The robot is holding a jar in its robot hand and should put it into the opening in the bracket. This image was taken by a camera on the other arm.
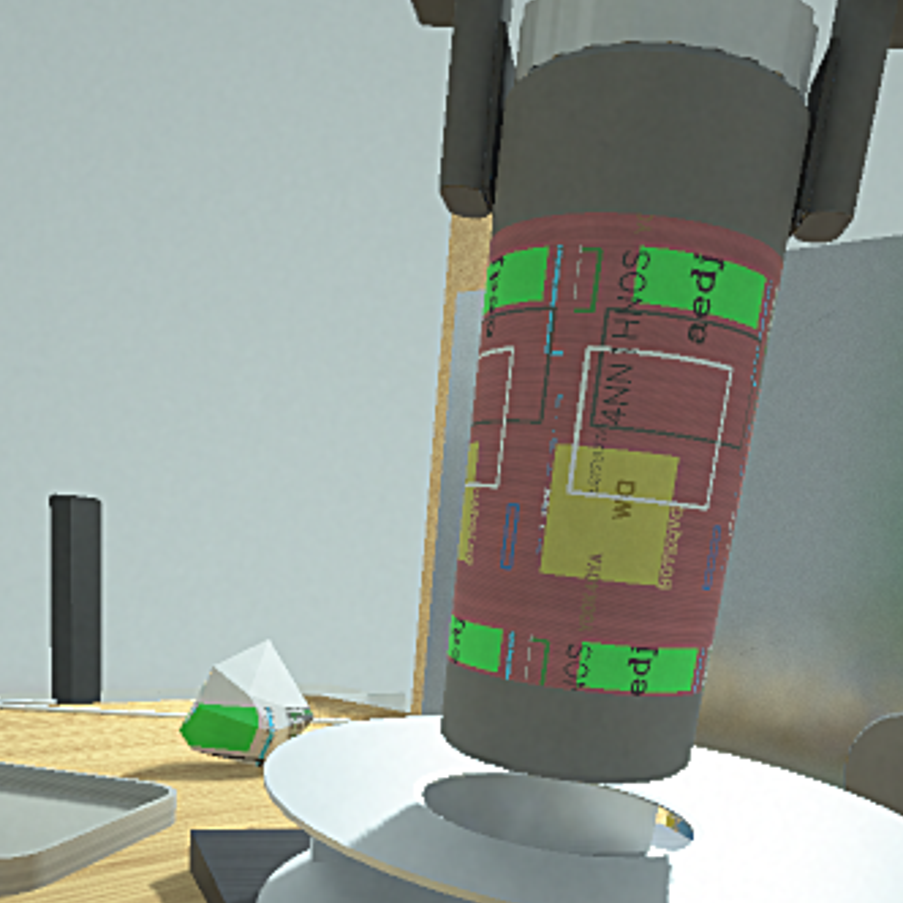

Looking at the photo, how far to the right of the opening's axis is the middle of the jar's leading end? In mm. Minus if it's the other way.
-1
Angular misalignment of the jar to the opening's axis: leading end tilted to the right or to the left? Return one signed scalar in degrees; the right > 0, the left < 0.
1
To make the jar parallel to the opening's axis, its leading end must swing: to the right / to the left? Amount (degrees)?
Left, 1°
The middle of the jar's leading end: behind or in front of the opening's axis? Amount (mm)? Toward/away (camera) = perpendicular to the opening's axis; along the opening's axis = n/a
Unclear from this view: probably between 3 mm in front and 7 mm behind. A closer look or another angle would help.
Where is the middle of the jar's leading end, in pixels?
(562, 751)
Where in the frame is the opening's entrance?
(557, 805)
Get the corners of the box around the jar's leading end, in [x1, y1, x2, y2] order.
[447, 725, 679, 784]
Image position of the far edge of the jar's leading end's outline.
(566, 729)
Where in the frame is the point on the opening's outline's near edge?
(550, 847)
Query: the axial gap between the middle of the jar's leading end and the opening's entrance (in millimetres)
14 mm
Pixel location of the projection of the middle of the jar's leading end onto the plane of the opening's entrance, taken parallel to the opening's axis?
(553, 807)
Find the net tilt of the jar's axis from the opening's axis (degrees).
1°
